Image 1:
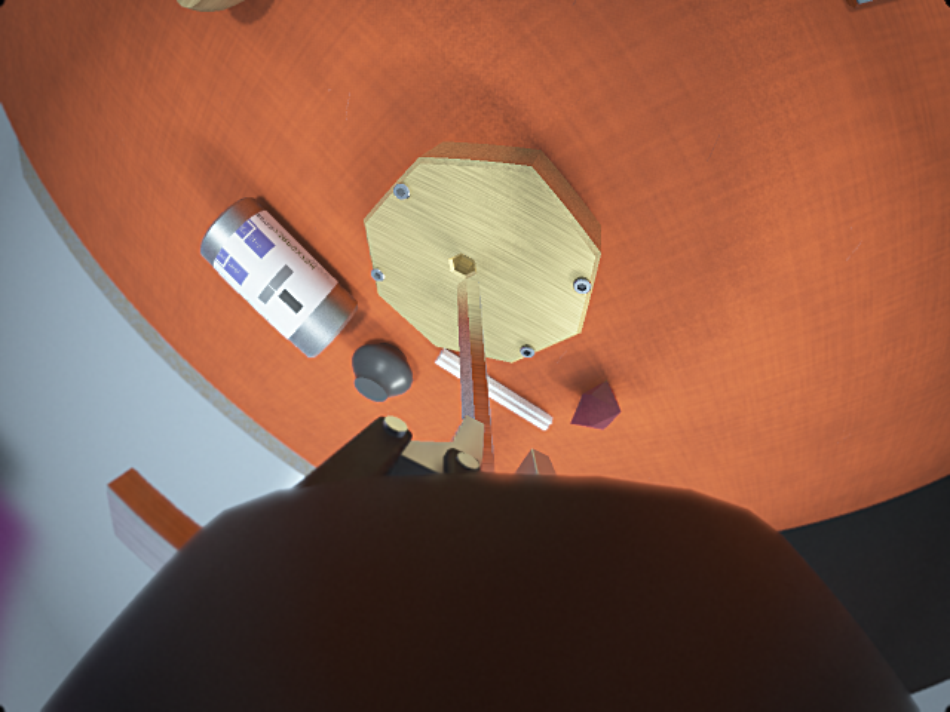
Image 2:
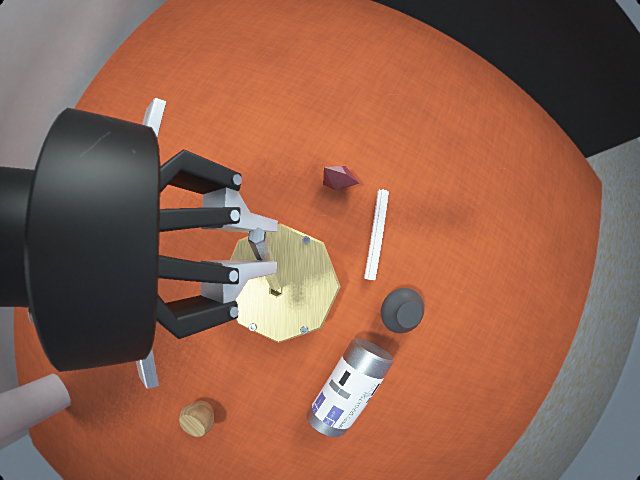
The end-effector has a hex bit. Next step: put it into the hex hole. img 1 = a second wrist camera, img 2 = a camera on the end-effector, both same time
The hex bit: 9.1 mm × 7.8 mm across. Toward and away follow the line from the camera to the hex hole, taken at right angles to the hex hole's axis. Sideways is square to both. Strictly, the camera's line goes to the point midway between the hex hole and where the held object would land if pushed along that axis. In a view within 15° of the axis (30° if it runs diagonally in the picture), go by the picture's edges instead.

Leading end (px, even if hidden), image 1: (468, 286)
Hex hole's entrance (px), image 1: (462, 266)
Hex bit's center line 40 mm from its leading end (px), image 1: (474, 382)
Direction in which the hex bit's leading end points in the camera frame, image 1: [-0.06, -0.84, 0.54]
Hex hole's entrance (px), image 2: (275, 290)
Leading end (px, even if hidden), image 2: (275, 285)
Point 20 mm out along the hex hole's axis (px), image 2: (271, 294)
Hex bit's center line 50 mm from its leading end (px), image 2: (266, 262)
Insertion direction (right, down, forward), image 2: [-0.03, 0.07, 1.00]
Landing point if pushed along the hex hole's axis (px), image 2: (277, 284)
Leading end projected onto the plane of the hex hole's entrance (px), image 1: (474, 274)
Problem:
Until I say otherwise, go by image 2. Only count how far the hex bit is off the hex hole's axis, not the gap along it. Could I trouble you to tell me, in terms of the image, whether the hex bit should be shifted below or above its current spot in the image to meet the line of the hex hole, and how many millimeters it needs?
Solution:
Below, 5 mm
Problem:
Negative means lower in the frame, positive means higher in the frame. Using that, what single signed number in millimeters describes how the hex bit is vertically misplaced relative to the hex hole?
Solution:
+5 mm
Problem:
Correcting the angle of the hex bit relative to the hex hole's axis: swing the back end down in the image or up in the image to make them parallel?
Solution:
Down
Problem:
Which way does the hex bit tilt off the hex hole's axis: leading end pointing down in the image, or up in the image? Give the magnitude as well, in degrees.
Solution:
Down, 22 degrees
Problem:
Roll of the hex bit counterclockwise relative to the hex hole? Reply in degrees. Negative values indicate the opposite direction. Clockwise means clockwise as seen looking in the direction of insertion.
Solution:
0
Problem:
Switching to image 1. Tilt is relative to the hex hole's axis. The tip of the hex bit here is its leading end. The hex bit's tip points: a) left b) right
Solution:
a
